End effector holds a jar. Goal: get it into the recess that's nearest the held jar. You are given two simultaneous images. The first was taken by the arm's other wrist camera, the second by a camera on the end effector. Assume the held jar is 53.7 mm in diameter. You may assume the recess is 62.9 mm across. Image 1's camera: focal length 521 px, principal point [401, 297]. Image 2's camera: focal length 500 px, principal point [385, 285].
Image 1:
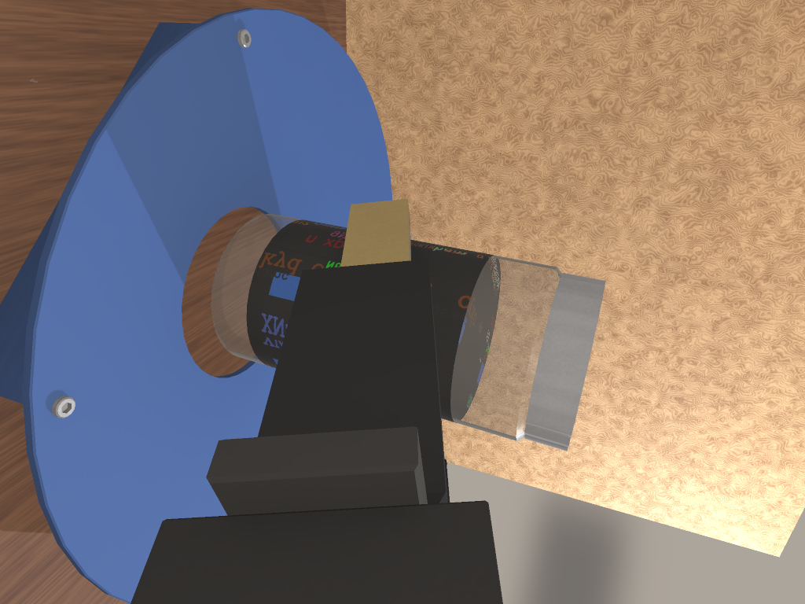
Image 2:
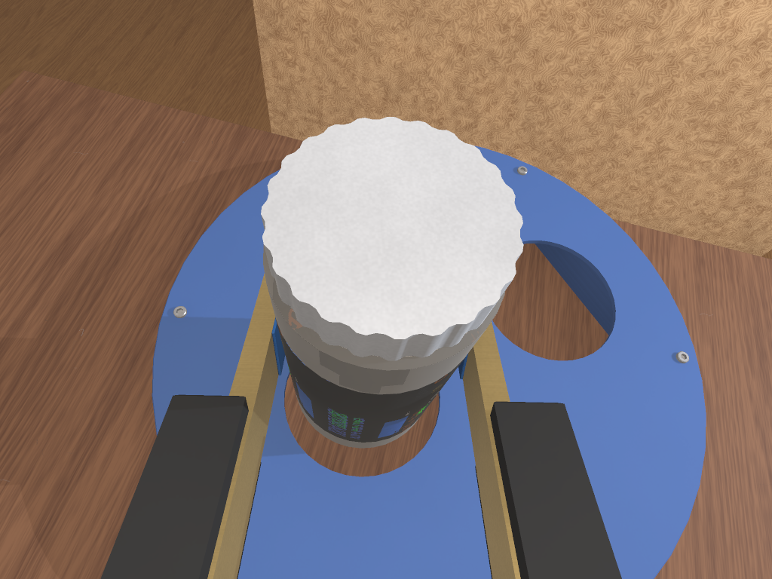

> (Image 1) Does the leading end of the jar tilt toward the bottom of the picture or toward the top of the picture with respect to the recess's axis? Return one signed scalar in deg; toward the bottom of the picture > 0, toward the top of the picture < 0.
-2
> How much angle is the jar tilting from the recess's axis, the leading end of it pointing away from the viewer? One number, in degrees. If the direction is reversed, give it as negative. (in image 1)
+2
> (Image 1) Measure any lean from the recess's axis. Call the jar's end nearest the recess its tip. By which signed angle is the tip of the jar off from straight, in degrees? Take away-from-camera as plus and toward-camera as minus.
+2°
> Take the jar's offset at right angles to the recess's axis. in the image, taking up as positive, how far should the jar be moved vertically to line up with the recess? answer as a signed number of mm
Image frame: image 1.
-3.8 mm
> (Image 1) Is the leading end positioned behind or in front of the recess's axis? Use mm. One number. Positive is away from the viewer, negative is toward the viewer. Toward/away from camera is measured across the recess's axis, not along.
+3.4
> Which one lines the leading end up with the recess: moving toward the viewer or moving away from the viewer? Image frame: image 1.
toward
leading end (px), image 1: [258, 285]
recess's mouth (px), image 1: [243, 293]
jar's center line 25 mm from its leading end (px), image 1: [317, 299]
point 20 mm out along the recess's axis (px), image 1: [291, 303]
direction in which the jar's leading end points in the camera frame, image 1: [-0.92, -0.21, 0.33]
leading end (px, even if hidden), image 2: [362, 379]
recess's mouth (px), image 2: [363, 394]
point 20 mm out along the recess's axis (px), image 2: [366, 378]
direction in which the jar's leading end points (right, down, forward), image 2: [-0.09, 0.44, 0.89]
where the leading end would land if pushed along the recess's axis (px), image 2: [362, 382]
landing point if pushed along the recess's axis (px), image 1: [251, 284]
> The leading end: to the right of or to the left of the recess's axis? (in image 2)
left
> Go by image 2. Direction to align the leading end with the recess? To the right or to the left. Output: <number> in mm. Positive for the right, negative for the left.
+1.1
